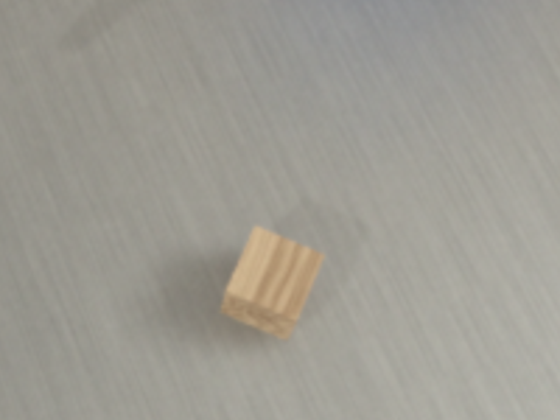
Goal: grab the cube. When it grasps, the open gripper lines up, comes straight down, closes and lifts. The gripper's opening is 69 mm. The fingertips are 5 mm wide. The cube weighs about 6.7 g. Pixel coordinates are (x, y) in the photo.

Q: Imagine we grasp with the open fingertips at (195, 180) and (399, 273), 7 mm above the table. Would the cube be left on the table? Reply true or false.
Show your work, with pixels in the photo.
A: Way in: clear.
Between the pads: nothing. They close 8 mm to the side of it.
Answer: true
